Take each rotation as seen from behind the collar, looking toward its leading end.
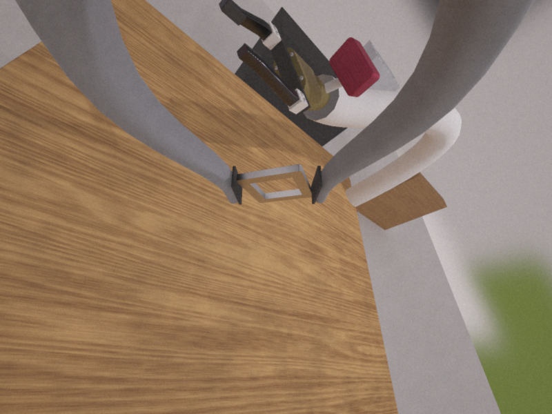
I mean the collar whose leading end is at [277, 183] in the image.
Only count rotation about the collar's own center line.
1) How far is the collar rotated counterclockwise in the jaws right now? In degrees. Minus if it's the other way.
+17
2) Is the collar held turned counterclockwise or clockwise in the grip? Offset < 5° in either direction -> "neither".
Counterclockwise
